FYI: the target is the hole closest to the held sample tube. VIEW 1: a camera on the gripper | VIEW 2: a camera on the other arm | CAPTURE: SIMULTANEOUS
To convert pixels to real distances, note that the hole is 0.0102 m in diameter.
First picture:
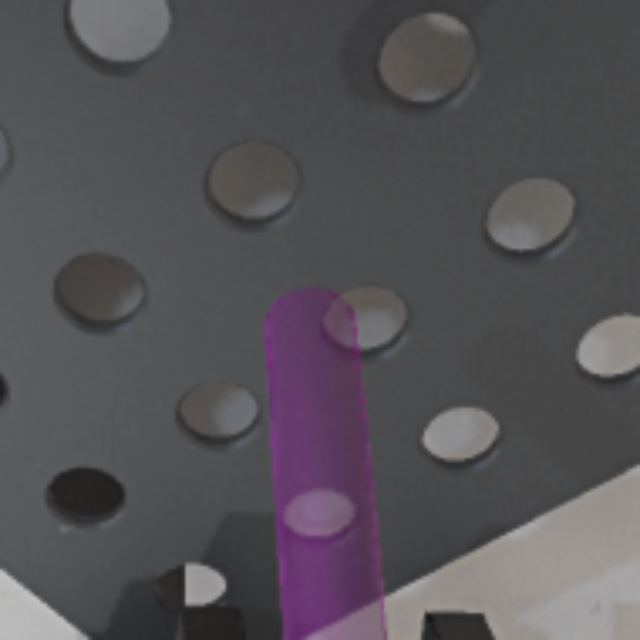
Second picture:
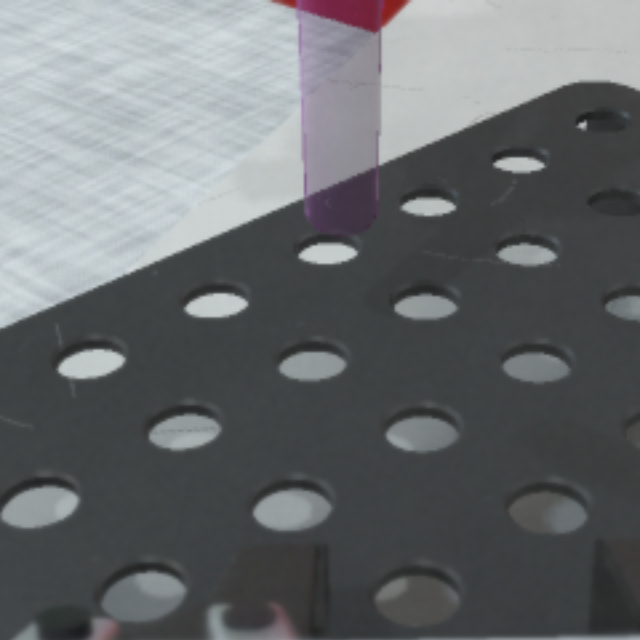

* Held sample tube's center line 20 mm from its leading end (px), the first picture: [321, 473]
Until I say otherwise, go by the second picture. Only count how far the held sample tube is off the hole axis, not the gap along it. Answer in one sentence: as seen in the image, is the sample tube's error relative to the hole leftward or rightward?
Its error is rightward.
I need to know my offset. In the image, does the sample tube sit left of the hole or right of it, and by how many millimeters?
Right of it, 5.2 mm
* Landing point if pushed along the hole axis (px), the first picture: [299, 199]
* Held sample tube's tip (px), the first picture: [309, 317]
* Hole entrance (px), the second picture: [311, 357]
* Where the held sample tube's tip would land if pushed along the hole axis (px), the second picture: [348, 360]
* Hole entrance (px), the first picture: [254, 187]
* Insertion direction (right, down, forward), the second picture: [0.01, 0.70, 0.72]
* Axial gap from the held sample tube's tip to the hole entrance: 22.1 mm
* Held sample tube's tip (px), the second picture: [341, 215]
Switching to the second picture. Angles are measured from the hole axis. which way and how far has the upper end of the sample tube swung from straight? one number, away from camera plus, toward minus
-11°
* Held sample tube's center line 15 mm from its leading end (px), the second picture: [340, 111]
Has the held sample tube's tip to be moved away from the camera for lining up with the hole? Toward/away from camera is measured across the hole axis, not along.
Yes
